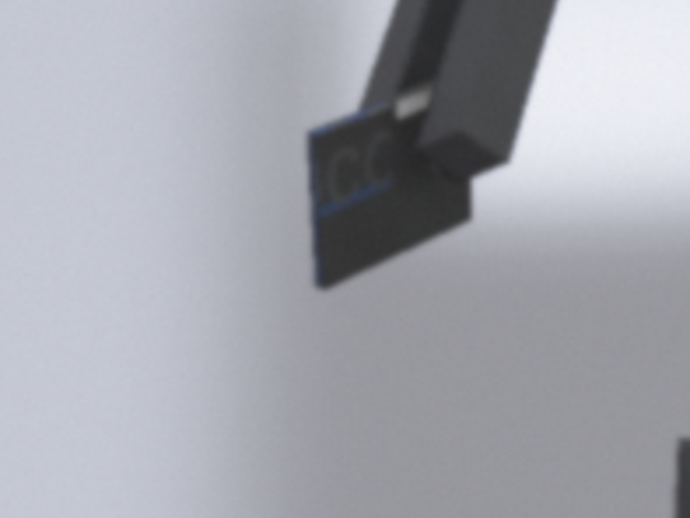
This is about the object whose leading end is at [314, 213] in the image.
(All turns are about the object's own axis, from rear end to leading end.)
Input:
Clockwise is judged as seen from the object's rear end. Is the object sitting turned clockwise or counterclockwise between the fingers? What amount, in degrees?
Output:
counterclockwise, 32°
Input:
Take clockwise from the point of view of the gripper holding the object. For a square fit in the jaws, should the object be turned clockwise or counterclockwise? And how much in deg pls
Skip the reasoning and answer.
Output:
clockwise, 32°
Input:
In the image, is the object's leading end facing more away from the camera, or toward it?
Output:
toward
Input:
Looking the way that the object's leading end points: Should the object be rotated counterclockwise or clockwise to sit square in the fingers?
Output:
clockwise
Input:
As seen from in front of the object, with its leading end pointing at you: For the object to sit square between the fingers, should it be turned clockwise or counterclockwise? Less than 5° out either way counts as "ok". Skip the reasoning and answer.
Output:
counterclockwise
